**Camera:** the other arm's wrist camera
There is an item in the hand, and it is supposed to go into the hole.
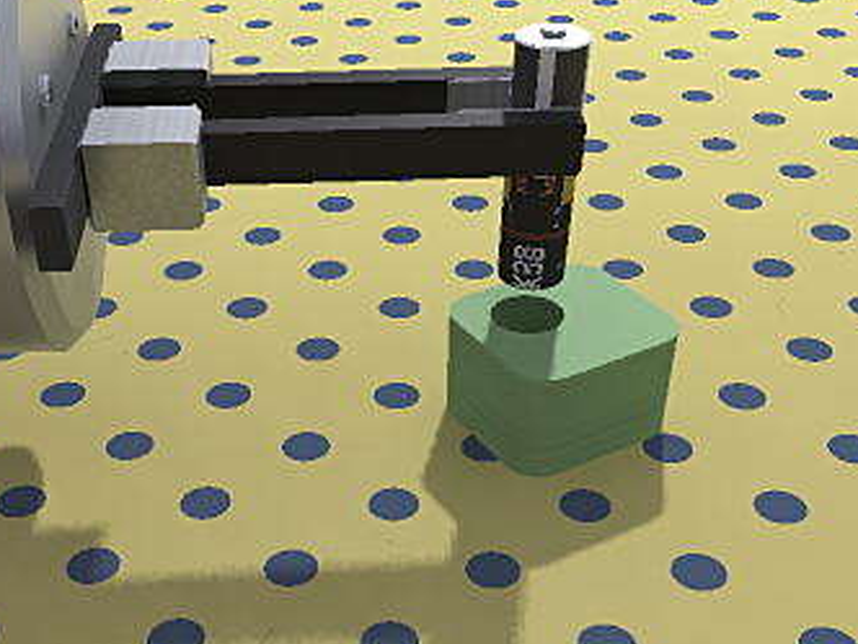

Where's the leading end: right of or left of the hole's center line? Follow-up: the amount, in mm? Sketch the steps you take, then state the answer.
Leading end at [530, 274], hole at [527, 314]
Gap along the axis ≈ 6.9 mm
Pushed straight in, it lands at [528, 303]
Its miss has a component of 0.2 px right
Scale that way ≈ 4.66 px/mm
Offset = 0.2 / 4.66 = 0.0 mm
Answer: 0.0 mm

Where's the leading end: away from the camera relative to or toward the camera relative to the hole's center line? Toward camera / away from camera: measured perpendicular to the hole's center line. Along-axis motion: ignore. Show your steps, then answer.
Leading end at [530, 274], hole at [527, 314]
Gap along the axis ≈ 6.9 mm
Pushed straight in, it lands at [528, 303]
Its miss has a component of 11.0 px away from the camera
Scale that way ≈ 2.39 px/mm
Offset = 11.0 / 2.39 = 4.6 mm
Answer: Away
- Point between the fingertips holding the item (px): [571, 118]
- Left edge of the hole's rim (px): [490, 312]
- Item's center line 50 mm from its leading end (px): [553, 34]
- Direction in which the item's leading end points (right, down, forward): [0.02, 0.75, 0.66]
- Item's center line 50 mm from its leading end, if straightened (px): [549, 34]
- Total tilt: 1 degree
